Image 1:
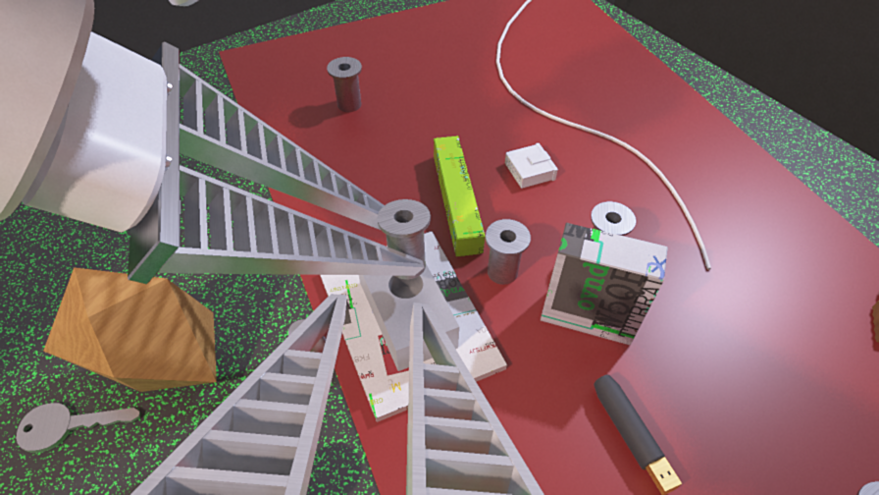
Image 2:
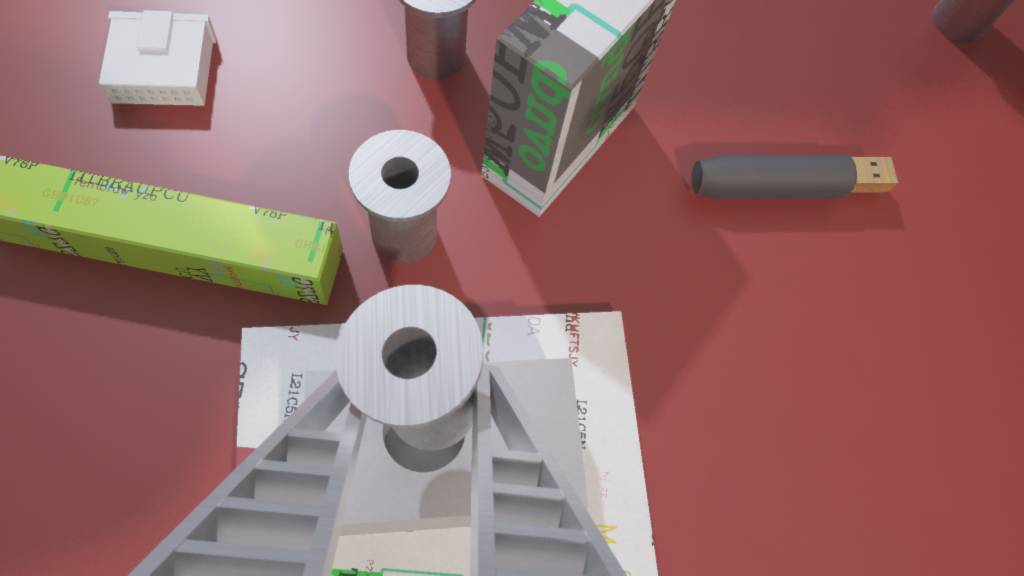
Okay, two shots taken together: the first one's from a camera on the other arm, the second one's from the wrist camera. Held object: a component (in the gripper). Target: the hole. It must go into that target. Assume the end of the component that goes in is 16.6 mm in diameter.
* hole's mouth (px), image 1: [405, 284]
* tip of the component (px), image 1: [407, 266]
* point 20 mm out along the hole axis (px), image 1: [404, 258]
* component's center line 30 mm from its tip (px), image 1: [403, 217]
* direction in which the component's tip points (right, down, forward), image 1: [0.02, 0.72, 0.70]
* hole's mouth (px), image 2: [424, 430]
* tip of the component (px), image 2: [433, 405]
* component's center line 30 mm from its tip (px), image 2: [409, 353]
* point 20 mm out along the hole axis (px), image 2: [423, 405]
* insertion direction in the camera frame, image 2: [-0.09, 0.38, 0.92]
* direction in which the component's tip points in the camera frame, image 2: [0.03, 0.40, 0.92]
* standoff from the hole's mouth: 16.3 mm
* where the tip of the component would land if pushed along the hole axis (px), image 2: [433, 426]
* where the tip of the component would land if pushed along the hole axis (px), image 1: [408, 286]
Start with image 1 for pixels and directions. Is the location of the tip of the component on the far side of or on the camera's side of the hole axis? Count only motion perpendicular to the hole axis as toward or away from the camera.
camera's side
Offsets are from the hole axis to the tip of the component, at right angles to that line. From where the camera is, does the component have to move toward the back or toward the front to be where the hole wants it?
back
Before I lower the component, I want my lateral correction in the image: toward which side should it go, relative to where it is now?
The left.
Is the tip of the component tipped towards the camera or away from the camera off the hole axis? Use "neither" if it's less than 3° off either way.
towards
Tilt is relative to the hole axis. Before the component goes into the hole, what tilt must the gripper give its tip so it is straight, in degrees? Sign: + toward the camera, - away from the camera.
-7°
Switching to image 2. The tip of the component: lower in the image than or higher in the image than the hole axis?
higher
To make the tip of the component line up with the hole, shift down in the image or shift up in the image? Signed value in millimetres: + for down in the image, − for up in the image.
+1.0
